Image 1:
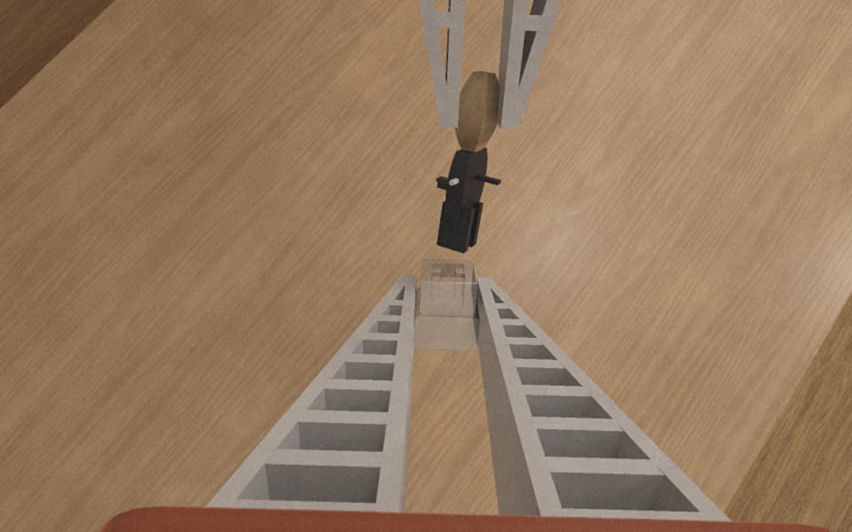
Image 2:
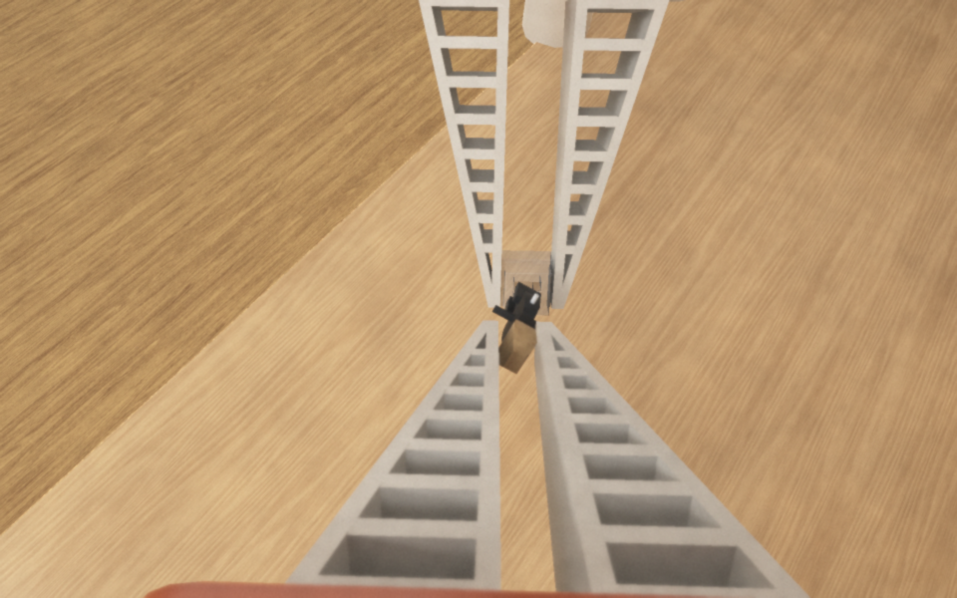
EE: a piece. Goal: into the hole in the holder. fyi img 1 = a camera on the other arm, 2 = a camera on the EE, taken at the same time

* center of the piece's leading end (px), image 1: (456, 245)
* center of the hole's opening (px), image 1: (448, 269)
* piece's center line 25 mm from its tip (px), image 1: (469, 165)
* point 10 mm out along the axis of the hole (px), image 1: (449, 240)
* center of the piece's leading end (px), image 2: (523, 297)
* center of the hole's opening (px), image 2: (527, 294)
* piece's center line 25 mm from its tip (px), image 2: (519, 325)
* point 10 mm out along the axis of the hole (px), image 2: (528, 304)
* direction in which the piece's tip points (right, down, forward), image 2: [0.12, -0.38, 0.92]
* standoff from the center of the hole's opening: 0.98 cm
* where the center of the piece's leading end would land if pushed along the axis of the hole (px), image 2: (522, 287)
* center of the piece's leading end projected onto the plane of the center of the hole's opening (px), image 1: (454, 273)
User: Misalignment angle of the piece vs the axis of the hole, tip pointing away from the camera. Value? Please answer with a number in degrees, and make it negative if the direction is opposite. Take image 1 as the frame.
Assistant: 0
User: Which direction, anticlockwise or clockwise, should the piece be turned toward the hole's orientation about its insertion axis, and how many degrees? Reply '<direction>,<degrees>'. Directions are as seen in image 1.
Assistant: anticlockwise,27
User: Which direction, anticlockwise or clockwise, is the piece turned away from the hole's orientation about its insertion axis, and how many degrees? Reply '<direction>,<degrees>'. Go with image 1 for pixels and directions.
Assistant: clockwise,27
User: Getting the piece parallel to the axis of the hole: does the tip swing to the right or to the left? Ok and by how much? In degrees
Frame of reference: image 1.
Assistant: 5 deg right
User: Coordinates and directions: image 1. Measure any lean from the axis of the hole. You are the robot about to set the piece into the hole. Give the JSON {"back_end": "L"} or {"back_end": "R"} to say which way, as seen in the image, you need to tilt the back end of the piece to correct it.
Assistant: {"back_end": "L"}
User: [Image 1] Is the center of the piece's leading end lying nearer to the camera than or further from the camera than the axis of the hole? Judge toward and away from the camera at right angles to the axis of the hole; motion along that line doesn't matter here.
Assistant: nearer
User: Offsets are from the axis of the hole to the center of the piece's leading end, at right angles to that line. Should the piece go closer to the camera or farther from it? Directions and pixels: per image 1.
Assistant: Farther
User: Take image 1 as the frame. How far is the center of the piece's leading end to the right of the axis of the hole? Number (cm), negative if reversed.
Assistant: 0.21
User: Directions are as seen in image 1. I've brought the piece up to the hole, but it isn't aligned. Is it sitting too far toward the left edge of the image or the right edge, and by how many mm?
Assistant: The right edge, 2.1 mm
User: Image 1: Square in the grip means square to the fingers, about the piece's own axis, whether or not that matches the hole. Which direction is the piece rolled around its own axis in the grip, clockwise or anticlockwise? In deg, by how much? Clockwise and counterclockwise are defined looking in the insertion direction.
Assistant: 27 deg clockwise
